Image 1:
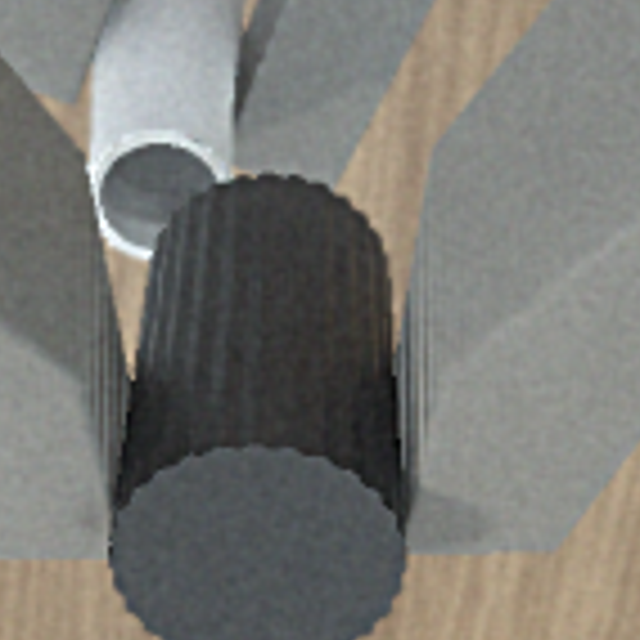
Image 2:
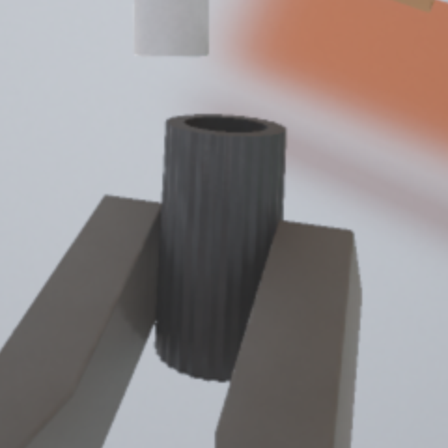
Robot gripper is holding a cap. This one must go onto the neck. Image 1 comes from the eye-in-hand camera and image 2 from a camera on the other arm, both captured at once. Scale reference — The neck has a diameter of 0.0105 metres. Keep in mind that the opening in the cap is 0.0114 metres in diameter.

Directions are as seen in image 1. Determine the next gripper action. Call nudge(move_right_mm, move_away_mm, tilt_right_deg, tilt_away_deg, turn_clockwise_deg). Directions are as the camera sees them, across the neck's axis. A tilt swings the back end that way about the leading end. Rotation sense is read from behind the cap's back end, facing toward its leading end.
nudge(-7.5, -1.4, 3, 0, 0)
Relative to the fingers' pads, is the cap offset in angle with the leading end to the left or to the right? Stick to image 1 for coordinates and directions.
right
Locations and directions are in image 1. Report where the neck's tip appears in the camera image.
(160, 198)
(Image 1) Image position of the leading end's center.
(269, 281)
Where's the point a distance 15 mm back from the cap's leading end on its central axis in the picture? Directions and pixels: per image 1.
(263, 409)
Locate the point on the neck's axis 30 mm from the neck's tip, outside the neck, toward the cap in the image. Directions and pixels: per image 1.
(152, 449)
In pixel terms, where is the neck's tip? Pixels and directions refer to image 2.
(171, 55)
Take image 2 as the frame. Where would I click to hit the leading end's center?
(225, 124)
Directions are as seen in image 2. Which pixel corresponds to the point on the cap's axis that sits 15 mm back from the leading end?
(220, 237)
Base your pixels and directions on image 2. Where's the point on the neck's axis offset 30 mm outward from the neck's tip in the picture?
(171, 278)
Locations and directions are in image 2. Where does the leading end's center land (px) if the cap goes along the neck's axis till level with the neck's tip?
(225, 55)
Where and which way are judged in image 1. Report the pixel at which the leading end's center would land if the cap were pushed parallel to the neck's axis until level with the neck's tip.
(265, 213)
